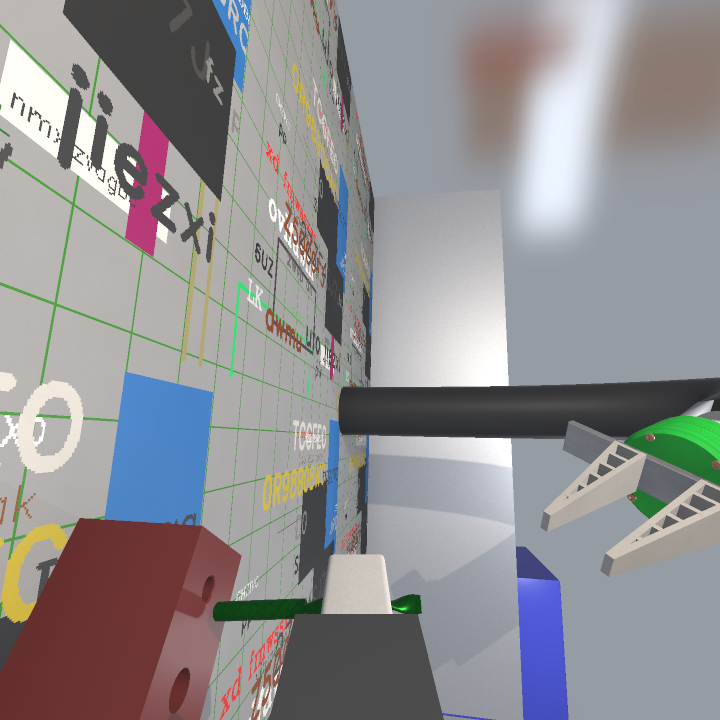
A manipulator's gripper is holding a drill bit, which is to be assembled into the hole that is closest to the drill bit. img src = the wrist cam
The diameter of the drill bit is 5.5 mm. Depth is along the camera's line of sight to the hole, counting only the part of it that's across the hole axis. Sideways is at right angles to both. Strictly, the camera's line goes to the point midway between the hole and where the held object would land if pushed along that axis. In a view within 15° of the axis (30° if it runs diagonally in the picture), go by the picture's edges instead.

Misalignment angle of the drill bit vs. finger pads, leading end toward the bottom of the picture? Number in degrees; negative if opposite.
+5
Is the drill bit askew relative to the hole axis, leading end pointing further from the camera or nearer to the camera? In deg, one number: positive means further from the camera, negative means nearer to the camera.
0
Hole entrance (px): [208, 589]
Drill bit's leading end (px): [215, 611]
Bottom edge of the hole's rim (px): [205, 602]
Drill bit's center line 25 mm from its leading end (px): [292, 608]
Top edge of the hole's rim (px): [211, 576]
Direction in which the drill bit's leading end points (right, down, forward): [-0.99, 0.09, 0.09]
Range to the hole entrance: 15.7 cm
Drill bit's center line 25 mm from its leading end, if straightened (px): [291, 618]
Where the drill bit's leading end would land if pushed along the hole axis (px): [208, 610]
